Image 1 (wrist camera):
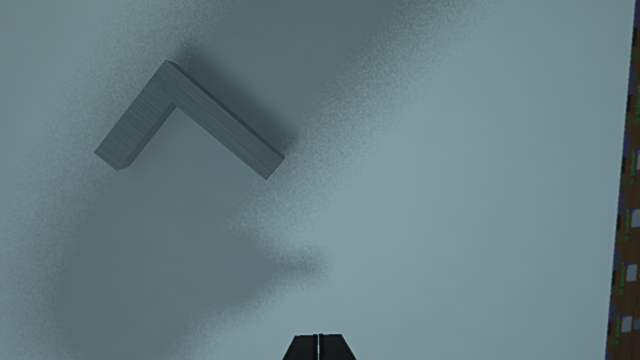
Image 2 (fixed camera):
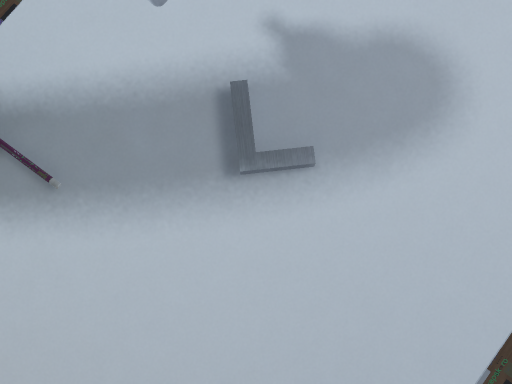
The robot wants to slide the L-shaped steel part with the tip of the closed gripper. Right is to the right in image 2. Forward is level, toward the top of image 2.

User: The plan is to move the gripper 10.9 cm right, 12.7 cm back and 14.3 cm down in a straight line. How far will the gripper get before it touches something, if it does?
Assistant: All the way
